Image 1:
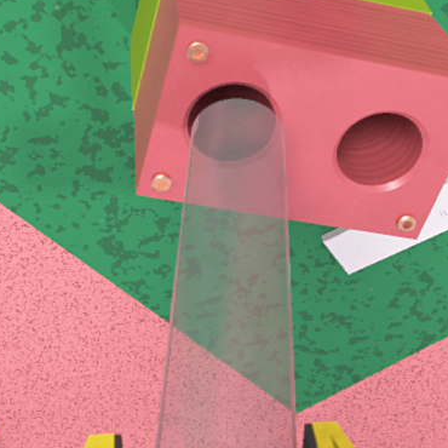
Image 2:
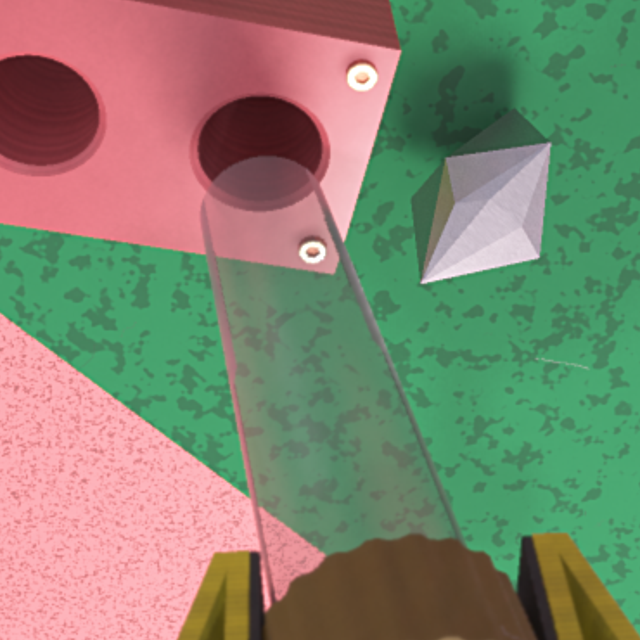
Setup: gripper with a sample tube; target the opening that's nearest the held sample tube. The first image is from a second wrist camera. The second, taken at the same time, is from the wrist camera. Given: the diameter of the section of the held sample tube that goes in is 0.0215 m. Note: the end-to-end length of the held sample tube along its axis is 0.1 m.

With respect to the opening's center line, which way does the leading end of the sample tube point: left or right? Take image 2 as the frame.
left
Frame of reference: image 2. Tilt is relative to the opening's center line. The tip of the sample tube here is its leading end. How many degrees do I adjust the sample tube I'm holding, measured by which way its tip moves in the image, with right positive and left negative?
8°
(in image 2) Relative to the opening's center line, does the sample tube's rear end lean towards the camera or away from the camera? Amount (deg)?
7° towards
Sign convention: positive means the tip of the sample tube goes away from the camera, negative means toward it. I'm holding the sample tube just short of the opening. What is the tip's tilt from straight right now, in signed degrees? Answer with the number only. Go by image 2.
7
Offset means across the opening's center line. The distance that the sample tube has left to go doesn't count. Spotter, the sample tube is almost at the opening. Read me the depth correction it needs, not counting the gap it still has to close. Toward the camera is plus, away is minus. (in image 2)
+4 mm
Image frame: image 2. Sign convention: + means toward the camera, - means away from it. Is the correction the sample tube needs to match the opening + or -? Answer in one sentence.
The correction is +.
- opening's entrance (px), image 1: x=232, y=126
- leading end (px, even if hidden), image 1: x=237, y=134
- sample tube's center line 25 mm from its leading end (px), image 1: x=234, y=207
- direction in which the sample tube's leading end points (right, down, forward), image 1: [0.10, -0.61, 0.79]
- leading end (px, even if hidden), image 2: x=262, y=210
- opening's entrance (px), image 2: x=260, y=154
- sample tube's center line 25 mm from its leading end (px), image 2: x=285, y=290
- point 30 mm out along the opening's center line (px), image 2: x=259, y=259
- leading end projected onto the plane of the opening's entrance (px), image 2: x=262, y=174
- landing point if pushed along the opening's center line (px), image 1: x=231, y=111
